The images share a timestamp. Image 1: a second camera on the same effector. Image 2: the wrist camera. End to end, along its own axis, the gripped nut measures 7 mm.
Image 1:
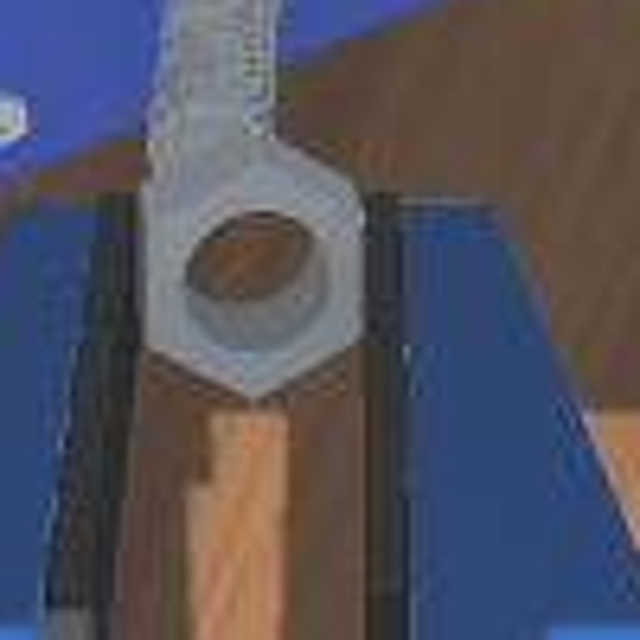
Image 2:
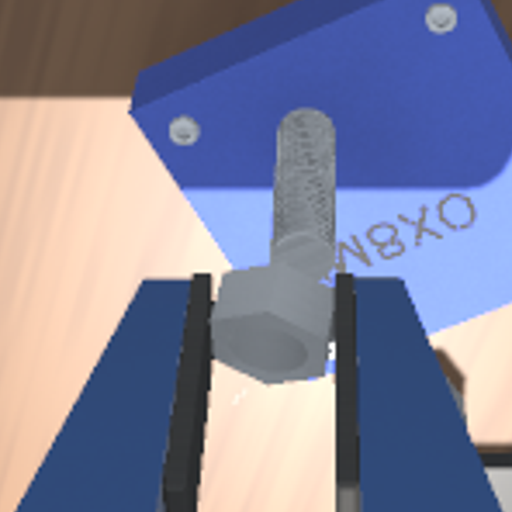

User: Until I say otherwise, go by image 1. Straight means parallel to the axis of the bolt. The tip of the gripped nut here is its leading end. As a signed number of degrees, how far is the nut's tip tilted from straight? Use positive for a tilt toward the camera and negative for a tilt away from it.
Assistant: -17°

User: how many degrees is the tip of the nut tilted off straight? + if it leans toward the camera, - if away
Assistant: -17°

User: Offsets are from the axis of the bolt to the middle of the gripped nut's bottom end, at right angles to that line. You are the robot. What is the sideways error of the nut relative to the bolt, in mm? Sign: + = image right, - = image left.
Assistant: +2 mm

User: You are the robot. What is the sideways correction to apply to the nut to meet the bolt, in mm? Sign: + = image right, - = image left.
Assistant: -2 mm

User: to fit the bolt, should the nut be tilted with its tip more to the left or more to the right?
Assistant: right
